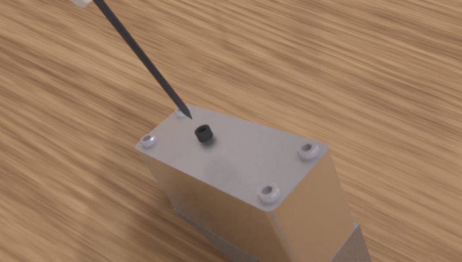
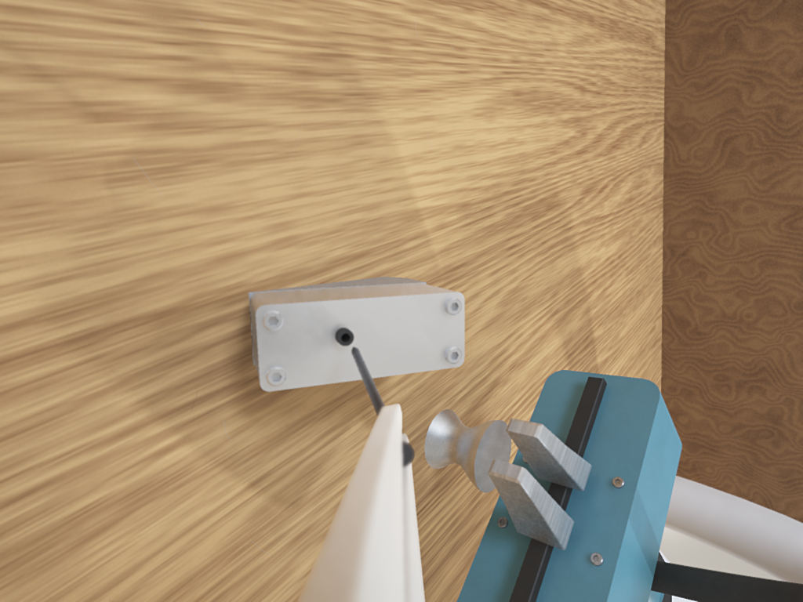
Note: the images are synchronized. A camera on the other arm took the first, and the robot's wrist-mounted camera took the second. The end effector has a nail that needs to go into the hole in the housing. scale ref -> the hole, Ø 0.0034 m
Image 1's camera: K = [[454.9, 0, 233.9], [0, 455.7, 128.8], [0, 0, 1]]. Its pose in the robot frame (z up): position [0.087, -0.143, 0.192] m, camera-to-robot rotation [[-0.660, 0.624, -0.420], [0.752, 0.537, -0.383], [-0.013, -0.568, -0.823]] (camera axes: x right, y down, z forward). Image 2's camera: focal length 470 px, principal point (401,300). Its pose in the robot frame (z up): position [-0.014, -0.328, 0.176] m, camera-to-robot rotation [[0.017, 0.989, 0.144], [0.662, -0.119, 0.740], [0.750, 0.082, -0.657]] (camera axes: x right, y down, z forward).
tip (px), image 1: (192,119)
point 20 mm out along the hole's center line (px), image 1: (179,87)
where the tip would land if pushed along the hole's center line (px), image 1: (199,133)
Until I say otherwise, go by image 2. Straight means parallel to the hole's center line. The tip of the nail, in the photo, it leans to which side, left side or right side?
right
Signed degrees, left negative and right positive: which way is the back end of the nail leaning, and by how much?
-6°
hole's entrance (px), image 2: (345,337)
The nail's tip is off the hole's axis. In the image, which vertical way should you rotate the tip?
Down
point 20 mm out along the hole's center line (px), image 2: (360,350)
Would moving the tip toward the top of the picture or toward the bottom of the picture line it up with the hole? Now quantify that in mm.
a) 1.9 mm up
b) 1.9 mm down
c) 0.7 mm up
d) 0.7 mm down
a
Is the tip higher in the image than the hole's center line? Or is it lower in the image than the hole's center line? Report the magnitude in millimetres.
1.9 mm lower
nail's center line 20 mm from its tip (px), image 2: (363,369)
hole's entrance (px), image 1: (201,129)
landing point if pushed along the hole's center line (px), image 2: (348,342)
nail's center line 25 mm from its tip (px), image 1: (150,66)
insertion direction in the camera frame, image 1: [0.36, 0.75, 0.55]
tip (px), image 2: (353,347)
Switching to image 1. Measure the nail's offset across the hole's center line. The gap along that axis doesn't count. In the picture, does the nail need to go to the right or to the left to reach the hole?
It needs to go to the right.
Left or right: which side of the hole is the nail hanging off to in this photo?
left
